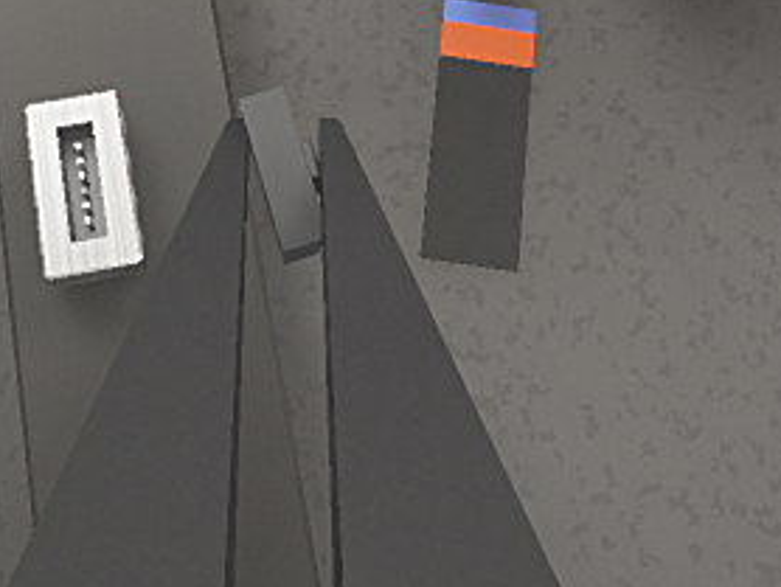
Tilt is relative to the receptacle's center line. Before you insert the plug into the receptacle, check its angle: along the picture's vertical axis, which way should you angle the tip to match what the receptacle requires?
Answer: Down
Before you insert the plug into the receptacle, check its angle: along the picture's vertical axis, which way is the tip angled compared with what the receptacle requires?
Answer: Up
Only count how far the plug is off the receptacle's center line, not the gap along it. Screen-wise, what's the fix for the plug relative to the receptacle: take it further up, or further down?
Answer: Take it further up on the screen.
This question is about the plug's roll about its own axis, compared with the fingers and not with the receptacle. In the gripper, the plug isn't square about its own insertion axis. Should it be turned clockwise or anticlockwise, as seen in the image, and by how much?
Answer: clockwise, 17°
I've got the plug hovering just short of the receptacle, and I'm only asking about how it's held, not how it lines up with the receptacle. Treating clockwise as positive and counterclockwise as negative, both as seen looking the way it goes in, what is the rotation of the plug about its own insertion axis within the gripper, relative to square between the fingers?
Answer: -17°
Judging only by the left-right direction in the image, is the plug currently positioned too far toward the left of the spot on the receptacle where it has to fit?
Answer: No
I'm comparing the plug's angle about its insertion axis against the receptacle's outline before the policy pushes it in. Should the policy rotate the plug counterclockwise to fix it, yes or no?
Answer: No.
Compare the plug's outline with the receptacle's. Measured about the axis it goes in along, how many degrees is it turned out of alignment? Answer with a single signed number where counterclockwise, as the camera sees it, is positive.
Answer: +6 degrees
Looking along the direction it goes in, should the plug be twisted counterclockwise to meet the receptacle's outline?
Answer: No.
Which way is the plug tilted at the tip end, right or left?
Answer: Right
